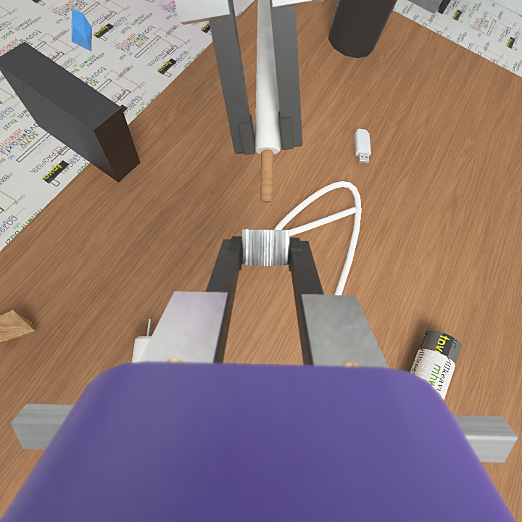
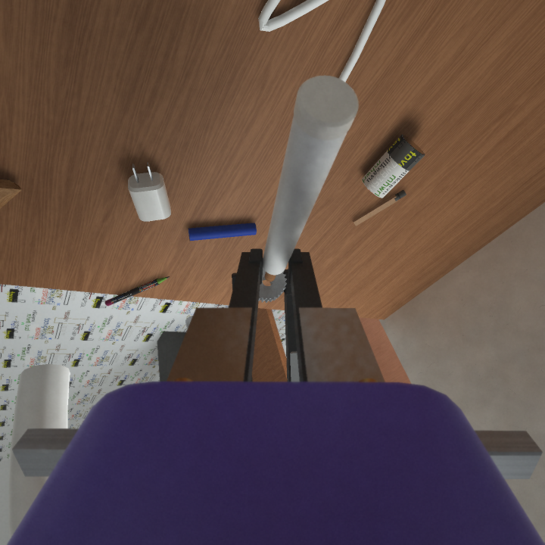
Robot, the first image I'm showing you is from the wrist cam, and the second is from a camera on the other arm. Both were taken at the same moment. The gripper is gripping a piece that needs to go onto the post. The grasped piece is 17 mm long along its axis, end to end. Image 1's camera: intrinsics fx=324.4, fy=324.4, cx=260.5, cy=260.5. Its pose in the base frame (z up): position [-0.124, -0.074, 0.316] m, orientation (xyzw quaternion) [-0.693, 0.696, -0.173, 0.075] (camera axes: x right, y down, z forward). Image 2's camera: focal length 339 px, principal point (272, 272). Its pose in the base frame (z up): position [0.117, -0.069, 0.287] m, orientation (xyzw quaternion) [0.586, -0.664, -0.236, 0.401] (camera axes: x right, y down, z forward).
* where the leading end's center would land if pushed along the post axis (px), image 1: (266, 202)
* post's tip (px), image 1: (266, 201)
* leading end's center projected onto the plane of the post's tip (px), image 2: (269, 274)
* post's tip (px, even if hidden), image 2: (269, 276)

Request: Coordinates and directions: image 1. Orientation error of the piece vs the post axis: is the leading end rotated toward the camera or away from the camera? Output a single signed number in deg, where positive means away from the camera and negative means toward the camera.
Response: -6
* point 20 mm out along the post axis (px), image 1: (265, 242)
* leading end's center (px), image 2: (267, 280)

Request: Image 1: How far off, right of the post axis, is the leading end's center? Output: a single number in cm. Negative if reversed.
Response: +0.01

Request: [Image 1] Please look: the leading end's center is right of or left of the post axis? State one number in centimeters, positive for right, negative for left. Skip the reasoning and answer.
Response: +0.01

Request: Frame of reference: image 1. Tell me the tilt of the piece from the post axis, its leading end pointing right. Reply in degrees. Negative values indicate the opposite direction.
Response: 0
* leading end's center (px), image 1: (265, 229)
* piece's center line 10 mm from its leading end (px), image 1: (265, 249)
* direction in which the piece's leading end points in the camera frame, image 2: [0.10, -0.18, -0.98]
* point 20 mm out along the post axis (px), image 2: (267, 285)

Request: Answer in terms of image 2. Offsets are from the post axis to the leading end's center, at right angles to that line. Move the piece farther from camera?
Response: No

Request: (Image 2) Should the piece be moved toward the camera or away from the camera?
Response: toward the camera
